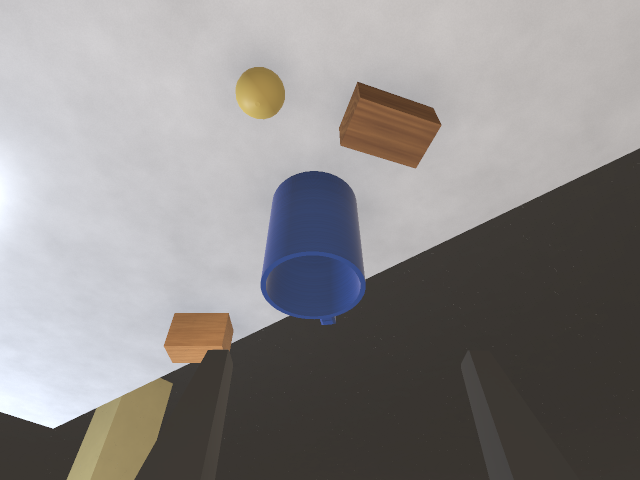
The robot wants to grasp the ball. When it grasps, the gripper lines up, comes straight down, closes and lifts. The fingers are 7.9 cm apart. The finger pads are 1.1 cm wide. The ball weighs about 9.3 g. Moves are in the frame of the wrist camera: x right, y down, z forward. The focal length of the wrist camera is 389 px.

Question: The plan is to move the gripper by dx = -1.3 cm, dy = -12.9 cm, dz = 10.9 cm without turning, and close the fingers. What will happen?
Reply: A finger hits the ball on the way in.

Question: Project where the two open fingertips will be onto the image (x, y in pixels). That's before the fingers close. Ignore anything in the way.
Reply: [249, 94] and [377, 95]
